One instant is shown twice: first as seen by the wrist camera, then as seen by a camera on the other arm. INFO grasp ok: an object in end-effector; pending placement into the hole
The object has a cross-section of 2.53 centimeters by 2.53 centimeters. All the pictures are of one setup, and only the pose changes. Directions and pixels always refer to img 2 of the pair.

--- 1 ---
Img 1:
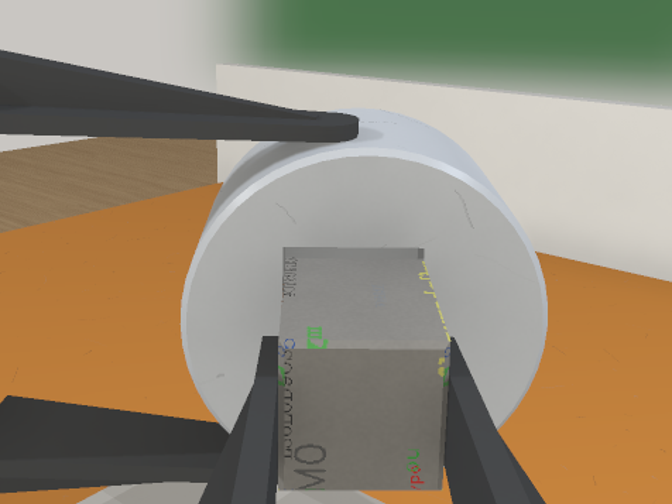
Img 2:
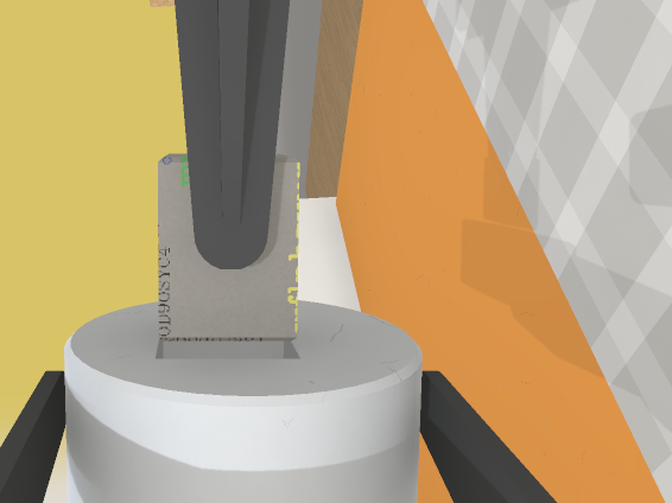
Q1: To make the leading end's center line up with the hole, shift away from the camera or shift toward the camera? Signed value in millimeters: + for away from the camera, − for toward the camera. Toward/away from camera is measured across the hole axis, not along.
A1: 0.0
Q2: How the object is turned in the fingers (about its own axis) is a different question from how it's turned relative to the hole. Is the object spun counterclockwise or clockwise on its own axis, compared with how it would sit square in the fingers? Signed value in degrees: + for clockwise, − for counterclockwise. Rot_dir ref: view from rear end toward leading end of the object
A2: 0
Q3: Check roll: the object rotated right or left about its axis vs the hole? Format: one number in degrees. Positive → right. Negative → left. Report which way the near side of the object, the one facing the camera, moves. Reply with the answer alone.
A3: 0
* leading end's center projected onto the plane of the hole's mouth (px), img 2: (225, 338)

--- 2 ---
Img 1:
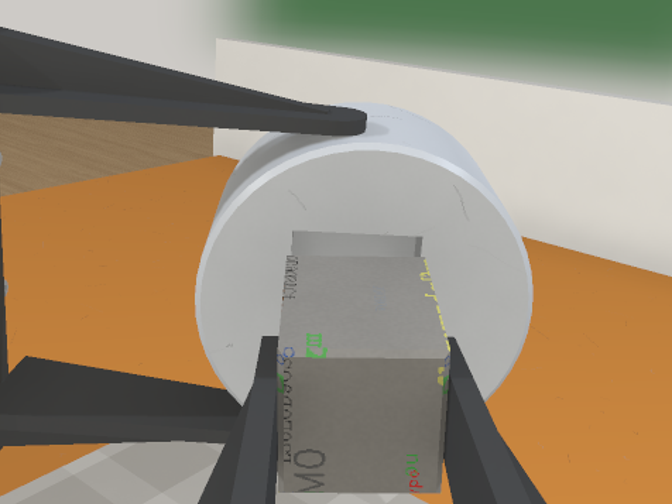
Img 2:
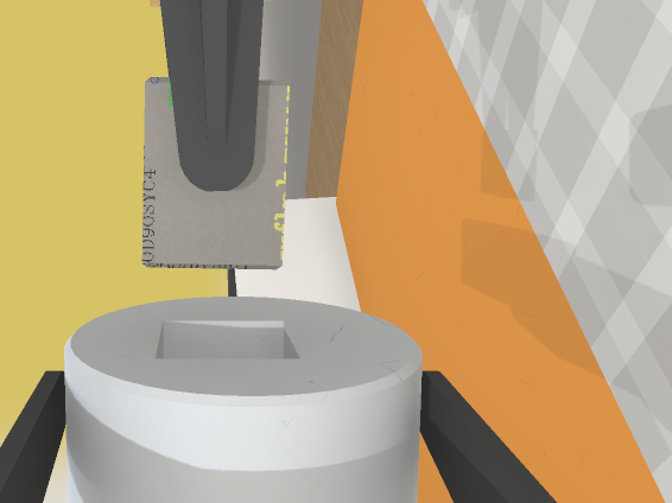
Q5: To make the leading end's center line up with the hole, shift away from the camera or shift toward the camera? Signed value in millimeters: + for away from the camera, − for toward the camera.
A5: +0.9
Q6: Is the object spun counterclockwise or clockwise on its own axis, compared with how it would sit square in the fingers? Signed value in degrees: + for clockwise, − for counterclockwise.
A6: 0
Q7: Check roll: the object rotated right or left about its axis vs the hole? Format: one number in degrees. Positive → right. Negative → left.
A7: +2
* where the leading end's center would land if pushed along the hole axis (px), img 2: (208, 339)

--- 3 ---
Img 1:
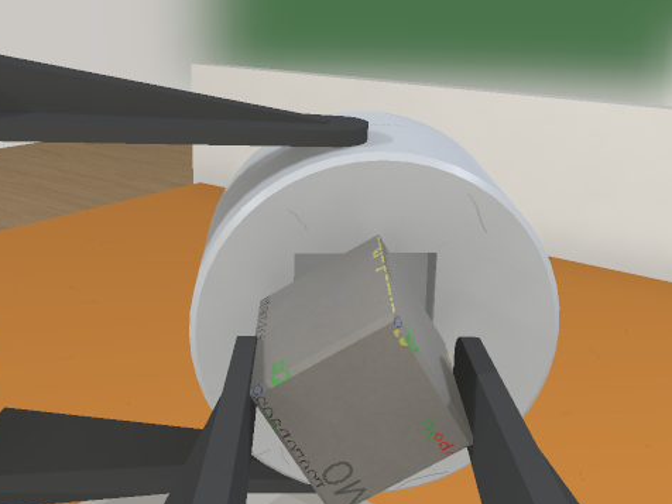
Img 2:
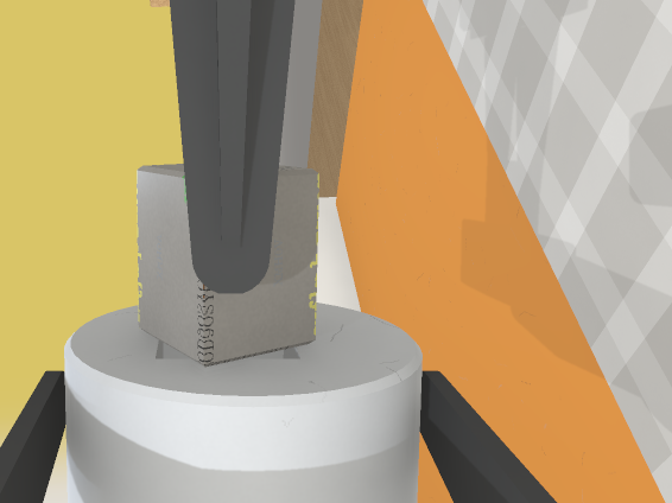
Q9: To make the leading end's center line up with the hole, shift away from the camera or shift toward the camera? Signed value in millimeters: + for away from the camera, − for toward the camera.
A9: +2.1
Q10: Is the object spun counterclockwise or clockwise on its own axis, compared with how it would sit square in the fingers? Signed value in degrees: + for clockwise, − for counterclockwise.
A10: -32
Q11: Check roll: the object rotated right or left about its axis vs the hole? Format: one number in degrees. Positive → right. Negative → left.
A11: +32
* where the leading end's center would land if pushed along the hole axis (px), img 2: (224, 341)
